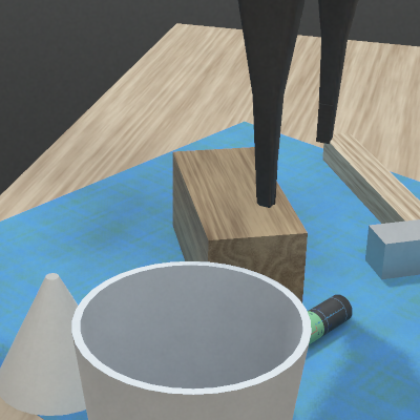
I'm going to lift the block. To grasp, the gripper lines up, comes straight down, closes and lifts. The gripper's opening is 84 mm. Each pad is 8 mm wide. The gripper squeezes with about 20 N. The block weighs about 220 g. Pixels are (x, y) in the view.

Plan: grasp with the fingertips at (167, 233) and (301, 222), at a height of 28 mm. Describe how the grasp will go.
It's held firmly, and lifts cleanly.
